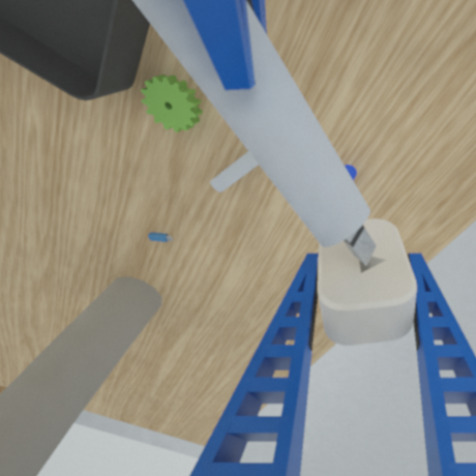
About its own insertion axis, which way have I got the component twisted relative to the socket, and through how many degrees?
Counterclockwise, through 26 degrees.
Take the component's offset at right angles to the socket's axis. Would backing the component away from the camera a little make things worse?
No
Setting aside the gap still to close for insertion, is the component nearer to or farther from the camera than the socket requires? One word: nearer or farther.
nearer
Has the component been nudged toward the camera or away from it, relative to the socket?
Toward it
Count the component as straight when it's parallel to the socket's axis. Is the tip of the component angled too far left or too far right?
Too far right
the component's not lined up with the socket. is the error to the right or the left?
to the left
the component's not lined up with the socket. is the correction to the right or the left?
to the right
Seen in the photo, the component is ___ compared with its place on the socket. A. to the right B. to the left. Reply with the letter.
B
